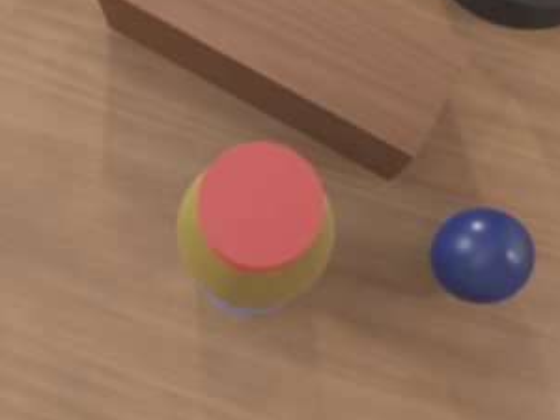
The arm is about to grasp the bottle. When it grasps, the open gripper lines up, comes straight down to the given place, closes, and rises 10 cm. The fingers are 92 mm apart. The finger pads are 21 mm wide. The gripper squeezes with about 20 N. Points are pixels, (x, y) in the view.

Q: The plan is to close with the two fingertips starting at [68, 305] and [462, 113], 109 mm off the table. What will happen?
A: The fingers miss it, and close on air.
